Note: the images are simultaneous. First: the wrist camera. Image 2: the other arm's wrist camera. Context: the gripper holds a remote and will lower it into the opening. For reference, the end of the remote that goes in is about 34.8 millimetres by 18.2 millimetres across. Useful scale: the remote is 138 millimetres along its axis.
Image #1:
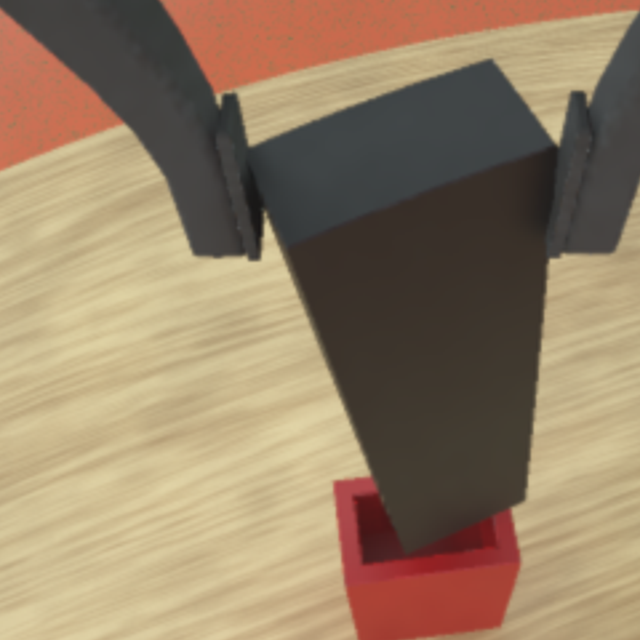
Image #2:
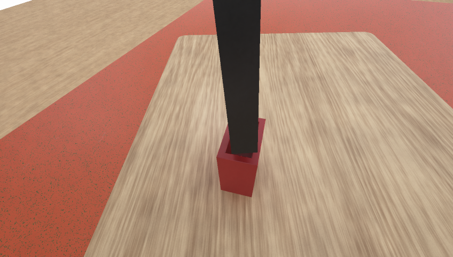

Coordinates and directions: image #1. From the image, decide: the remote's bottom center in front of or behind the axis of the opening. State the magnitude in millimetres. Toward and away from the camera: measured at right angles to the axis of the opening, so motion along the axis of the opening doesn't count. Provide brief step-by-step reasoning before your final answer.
Image #1: bottom at (452, 498), opening at (425, 520)
Image #2: bottom at (242, 135), opening at (242, 136)
Let g be the gap along the axis, d the offset away from image #1's camera, and s the offset to the right in image #1
s ≈ 6.9 mm
In image #1 it looks 6.0 mm out along the axis: 0.4 g + 0.92 d - 0.03 s = 6.0
In image #2 it looks 0.3 mm out along the axis: 0.61 g - 0.27 d - 0.74 s = 0.3
Solving: g = 9.9 mm, d = 2.4 mm
Answer: behind, 2.4 mm
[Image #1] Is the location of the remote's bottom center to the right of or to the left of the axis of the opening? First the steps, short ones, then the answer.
Bottom at (452, 498), opening at (425, 520)
Gap along the axis ≈ 9.9 mm
Pushed straight in, it lands at (450, 513)
Its miss has a component of 25.0 px to the right
Scale that way ≈ 3.62 px/mm
Offset = 25.0 / 3.62 = 6.9 mm
Answer: right
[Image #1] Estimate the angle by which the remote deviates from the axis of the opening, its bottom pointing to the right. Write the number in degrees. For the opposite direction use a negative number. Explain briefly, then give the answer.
Bottom at (452, 498)
50 mm back along its center line: (440, 424)
If it were straight, that would be at (460, 401)
The difference has a component of 18.9 px to the left
At about 4.7 px/mm, that's 18.9 / 4.7 = 4.0 mm
Its top leans asin(4.0 / 50) = 5° that way, so its bottom points to the right
Answer: +5
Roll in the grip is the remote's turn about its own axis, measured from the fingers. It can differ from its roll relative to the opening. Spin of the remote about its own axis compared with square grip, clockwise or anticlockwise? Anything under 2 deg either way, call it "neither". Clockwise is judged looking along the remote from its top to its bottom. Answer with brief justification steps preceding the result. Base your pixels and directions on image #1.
Across its bottom, its midline runs from (392, 525) to (511, 472)
Square in the fingers, that would run from (387, 501) to (517, 496)
So it's rolled about 23° anticlockwise
Answer: anticlockwise
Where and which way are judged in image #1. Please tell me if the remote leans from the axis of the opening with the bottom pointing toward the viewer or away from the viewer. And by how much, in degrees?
away, 7 deg
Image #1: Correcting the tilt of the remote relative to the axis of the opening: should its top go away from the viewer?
yes
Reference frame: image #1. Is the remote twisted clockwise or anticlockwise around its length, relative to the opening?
anticlockwise
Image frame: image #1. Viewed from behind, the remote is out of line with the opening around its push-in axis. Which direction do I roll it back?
Clockwise
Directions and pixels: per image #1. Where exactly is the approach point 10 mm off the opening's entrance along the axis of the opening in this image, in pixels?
(425, 505)
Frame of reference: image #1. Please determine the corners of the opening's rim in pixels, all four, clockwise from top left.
(354, 495), (485, 478), (498, 545), (362, 563)
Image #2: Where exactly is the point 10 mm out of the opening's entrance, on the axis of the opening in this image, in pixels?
(243, 128)
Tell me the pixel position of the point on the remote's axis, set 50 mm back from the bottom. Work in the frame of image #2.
(239, 75)
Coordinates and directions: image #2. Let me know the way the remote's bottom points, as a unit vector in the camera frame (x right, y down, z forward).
[0.10, 0.73, 0.68]
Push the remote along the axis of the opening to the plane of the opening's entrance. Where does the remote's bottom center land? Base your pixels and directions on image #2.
(242, 143)
